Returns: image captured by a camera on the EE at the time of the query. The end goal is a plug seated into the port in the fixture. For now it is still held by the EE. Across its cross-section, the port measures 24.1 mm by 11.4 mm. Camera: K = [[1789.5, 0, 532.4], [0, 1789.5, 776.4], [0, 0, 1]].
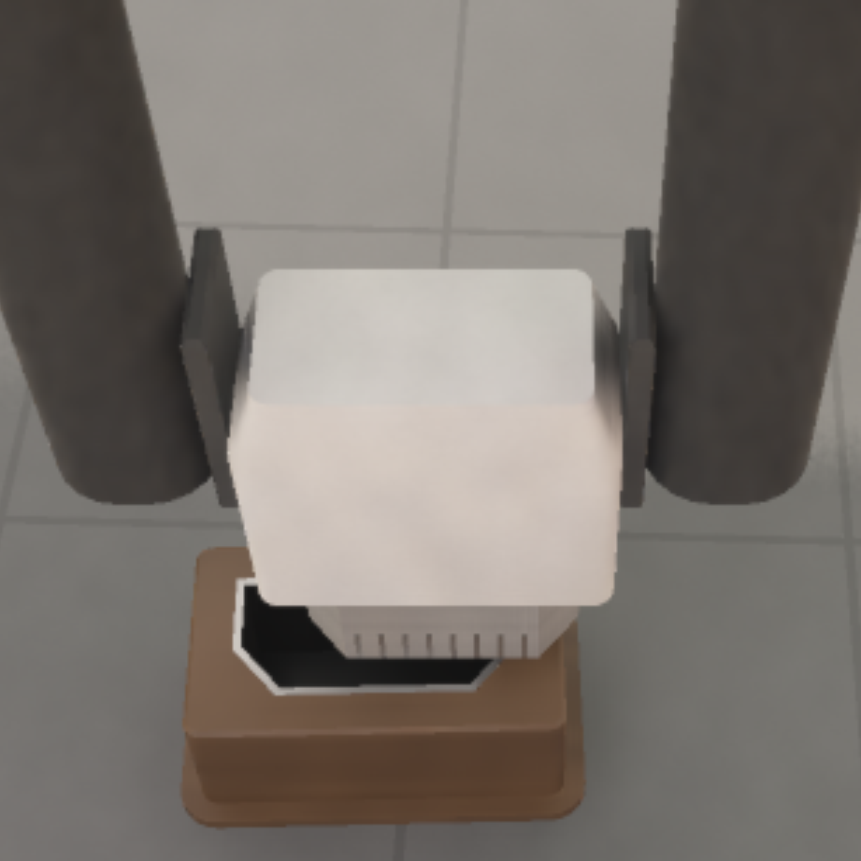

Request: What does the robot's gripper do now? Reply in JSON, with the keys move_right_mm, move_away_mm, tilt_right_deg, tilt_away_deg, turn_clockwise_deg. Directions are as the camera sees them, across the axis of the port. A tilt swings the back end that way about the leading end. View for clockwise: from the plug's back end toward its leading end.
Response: {"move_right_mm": -6.2, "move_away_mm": -0.5, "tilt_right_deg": 0, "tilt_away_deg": 2, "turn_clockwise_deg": -2}
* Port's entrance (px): (376, 633)
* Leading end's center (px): (444, 607)
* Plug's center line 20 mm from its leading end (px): (433, 463)
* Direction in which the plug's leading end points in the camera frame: [0.00, 0.49, 0.87]
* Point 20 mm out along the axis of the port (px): (358, 488)
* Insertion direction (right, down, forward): [-0.01, 0.51, 0.86]
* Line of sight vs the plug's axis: 35°
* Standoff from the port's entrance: 2.3 mm
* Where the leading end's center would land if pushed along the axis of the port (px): (445, 622)
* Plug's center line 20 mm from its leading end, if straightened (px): (434, 457)
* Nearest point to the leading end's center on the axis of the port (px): (374, 618)
